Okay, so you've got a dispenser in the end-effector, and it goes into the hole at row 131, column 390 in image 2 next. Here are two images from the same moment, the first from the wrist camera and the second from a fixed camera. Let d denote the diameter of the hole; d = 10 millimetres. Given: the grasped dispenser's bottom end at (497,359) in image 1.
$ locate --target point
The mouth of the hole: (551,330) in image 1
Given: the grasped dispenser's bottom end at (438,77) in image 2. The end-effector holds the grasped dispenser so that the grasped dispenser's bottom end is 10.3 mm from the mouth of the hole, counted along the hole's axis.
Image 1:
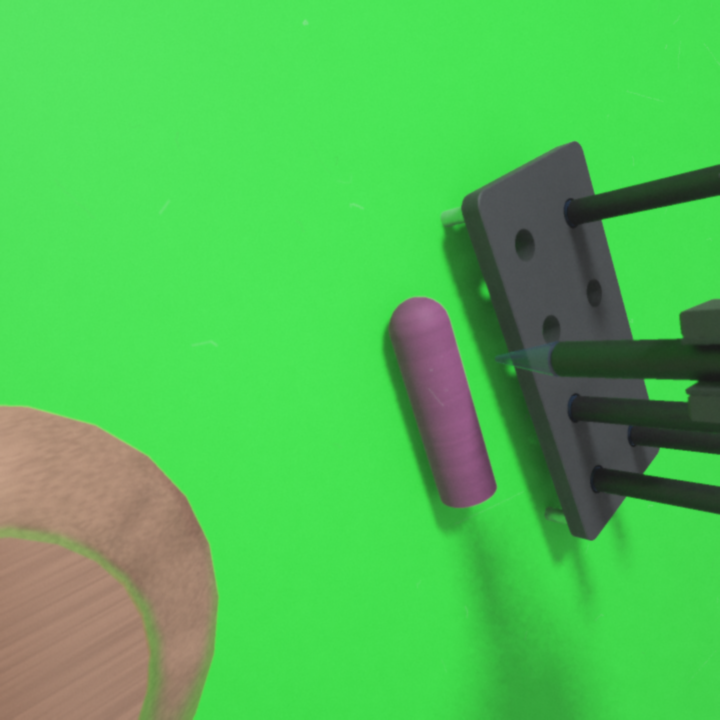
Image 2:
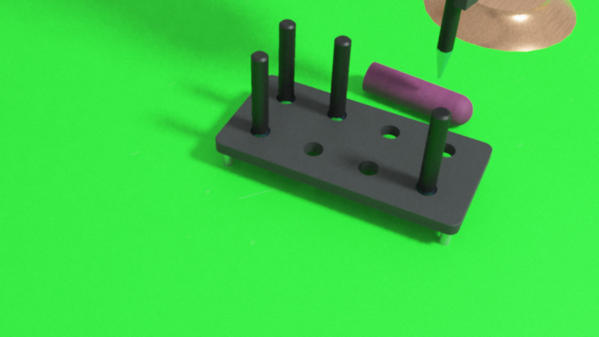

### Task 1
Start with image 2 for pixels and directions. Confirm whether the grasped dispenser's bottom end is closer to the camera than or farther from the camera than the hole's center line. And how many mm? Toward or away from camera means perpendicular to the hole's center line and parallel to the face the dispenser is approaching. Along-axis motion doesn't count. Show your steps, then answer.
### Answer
Image 2: tip at (438,77), hole at (390,131)
Image 1: tip at (497,359), hole at (551,330)
Let g be the gap along the axis, d the offset away from image 2's camera, and s the offset to the right in image 2
s ≈ 19.7 mm
In image 2 it looks 31.1 mm out along the axis: 0.75 g + 0.66 d - 0.02 s = 31.1
In image 1 it looks -13.7 mm out along the axis: 0.83 g - 0.43 d - 0.34 s = -13.7
Solving: g = 10.3 mm, d = 36.1 mm
So: 36.1 mm farther
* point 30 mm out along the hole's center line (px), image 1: (647,325)
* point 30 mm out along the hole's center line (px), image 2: (397,84)
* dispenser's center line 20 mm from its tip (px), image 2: (445,46)
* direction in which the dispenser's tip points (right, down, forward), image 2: [-0.04, 0.72, 0.70]
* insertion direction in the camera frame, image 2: [-0.03, 0.71, 0.70]
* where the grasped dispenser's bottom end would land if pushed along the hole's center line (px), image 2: (435,93)
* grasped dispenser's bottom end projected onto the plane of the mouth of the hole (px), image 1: (466,359)
